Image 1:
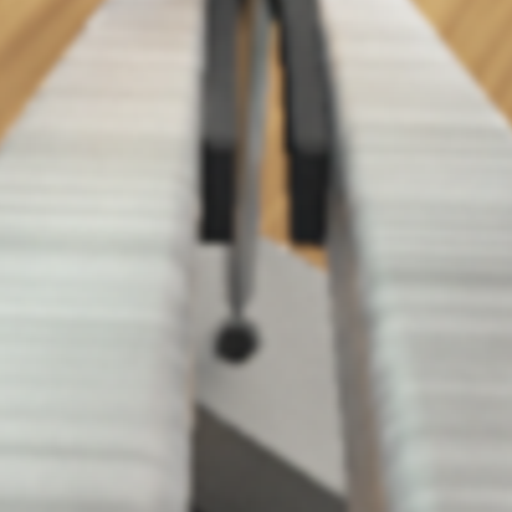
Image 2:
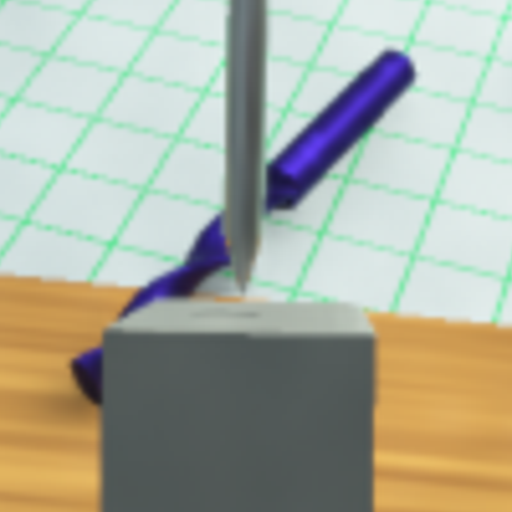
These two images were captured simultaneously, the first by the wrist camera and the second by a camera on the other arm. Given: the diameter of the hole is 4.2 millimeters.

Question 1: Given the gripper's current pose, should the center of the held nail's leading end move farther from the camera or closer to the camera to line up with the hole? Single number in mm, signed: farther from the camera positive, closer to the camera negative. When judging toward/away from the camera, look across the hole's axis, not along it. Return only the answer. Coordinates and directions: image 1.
-1.7
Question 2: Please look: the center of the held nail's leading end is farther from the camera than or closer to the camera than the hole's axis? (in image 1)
farther
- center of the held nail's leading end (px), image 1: (236,317)
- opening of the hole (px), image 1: (235,341)
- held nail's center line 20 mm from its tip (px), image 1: (243,204)
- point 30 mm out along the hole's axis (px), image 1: (245,166)
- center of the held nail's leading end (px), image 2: (242,294)
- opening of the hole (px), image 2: (222,313)
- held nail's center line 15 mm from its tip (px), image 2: (245,107)
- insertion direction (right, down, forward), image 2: [-0.01, 1.00, 0.07]
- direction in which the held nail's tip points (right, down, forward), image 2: [-0.01, 1.00, 0.07]
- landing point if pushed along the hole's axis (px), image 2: (242,312)
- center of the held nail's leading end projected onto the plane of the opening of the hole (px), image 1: (236,324)
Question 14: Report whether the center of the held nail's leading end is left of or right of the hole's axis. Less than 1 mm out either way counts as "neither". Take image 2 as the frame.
right
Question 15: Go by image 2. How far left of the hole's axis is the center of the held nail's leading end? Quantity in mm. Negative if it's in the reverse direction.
-1.6
